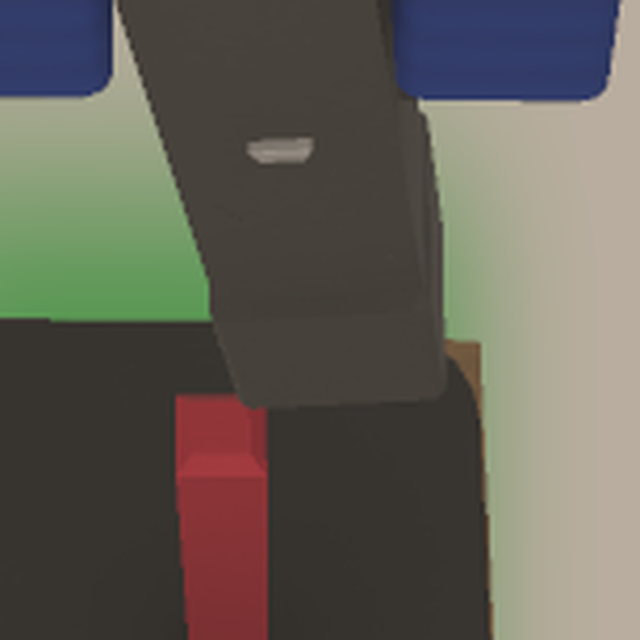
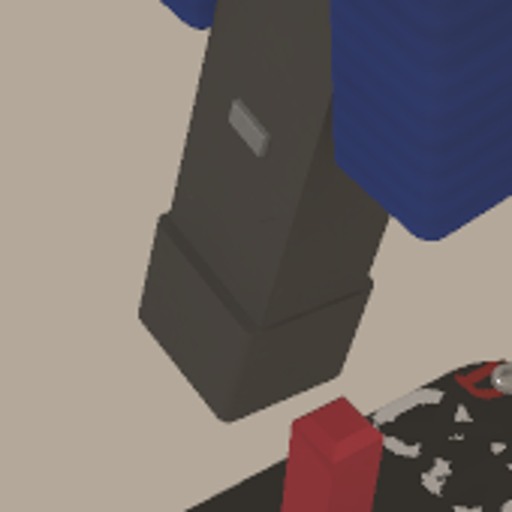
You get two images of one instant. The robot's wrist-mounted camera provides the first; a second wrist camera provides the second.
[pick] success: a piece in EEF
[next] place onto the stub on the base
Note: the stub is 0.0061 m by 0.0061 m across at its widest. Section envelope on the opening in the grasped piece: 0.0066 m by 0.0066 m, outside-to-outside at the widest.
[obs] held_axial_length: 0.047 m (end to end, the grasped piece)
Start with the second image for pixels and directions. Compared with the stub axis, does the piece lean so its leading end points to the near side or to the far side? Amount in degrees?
4° to the far side
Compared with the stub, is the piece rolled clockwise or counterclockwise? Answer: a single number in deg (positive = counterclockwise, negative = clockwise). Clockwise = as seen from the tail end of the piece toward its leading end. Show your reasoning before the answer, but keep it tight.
Across its leading end, its midline runs from [195, 290] to [285, 401]
Matched to the stub, that would run from [194, 290] to [286, 401]
So it's rolled about 1° clockwise
=> -1
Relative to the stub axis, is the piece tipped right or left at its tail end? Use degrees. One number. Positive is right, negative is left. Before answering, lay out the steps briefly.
Leading end at [240, 345]
30 mm back along its center line: [318, 78]
If it were straight, that would be at [262, 48]
The difference has a component of 60.1 px right
At about 13.55 px/mm, that's 60.1 / 13.55 = 4.4 mm
Its tail end leans asin(4.4 / 30) = 8° that way, so its leading end points left
=> 8
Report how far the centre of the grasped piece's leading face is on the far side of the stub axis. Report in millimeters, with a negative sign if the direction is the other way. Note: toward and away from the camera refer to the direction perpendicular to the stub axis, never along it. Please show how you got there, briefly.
The second image: leading end at [240, 345], stub at [339, 420]
The first image: leading end at [341, 311], stub at [220, 427]
Let g be the gap along the axis, d the offset away from the second image's camera, and s the offset to the right in the second image
s ≈ -9.6 mm
In the second image it looks 5.0 mm out along the axis: 0.7 g + 0.72 d + 0.03 s = 5.0
In the first image it looks 7.4 mm out along the axis: 0.5 g - 0.61 d - 0.62 s = 7.4
Solving: g = 5.4 mm, d = 2.1 mm
=> 2.1
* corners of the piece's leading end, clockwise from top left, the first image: [239, 223], [442, 211], [446, 401], [238, 411]
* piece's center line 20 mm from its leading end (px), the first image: [300, 136]
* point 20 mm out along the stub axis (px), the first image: [213, 252]
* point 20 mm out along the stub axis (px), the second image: [364, 249]
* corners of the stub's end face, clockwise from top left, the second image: [309, 415], [342, 398], [369, 425], [336, 442]
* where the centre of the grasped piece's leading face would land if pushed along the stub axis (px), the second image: [237, 389]
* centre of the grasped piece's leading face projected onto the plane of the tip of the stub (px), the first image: [339, 356]
